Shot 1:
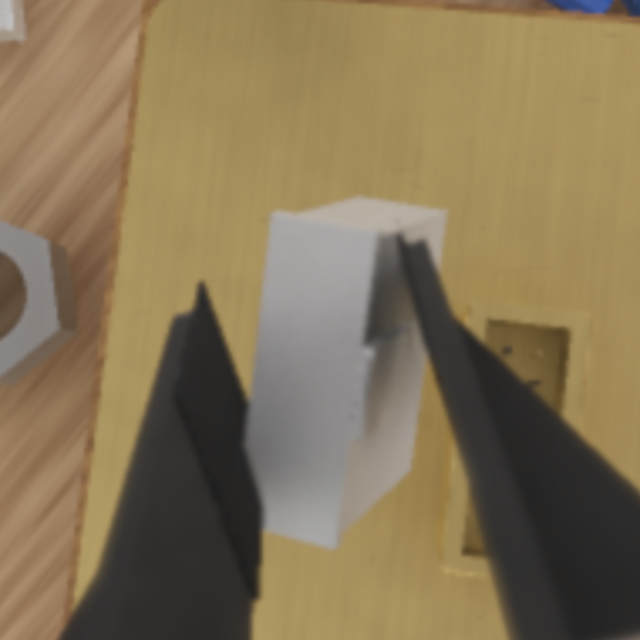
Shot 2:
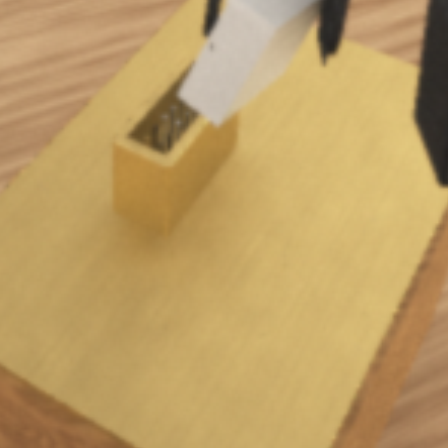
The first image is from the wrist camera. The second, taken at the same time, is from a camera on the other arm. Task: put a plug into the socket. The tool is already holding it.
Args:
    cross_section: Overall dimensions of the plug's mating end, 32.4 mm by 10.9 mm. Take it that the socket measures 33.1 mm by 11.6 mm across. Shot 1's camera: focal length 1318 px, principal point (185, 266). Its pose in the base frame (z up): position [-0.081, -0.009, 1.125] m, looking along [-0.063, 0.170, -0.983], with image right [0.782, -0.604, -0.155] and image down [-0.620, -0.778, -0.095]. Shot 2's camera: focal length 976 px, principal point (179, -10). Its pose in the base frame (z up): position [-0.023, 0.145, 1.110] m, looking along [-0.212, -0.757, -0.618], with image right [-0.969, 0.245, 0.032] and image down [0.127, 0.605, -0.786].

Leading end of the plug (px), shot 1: (385, 334)
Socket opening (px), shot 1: (516, 441)
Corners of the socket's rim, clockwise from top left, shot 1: (486, 318), (571, 328), (547, 567), (461, 555)
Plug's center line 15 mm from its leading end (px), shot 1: (345, 358)
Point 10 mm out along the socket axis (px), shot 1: (523, 444)
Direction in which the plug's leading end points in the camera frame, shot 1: [0.44, -0.13, 0.89]
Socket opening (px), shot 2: (180, 105)
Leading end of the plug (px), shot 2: (232, 84)
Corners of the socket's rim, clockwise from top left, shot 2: (193, 60), (231, 76), (166, 155), (125, 136)
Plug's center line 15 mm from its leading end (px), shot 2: (262, 33)
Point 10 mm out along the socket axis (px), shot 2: (181, 76)
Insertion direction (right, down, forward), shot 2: [-0.03, 0.79, 0.62]
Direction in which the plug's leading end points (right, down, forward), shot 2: [-0.39, 0.77, 0.50]
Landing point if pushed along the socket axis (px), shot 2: (225, 165)
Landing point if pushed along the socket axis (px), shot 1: (386, 342)
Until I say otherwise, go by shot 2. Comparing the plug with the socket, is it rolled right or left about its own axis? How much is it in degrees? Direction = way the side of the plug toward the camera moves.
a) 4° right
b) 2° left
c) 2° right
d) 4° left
d
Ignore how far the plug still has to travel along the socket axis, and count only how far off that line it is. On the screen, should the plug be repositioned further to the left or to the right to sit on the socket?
It should be repositioned further to the left.
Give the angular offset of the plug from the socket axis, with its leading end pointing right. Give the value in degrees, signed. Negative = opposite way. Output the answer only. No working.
-21
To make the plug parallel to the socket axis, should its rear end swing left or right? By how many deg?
21° left
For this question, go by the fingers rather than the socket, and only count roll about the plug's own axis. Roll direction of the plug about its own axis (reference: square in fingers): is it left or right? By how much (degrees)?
26° left
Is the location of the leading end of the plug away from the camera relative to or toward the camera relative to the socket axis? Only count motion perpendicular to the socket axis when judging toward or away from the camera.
Toward
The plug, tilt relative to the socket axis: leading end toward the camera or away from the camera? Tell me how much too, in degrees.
6° toward
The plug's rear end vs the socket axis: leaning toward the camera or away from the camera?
Away
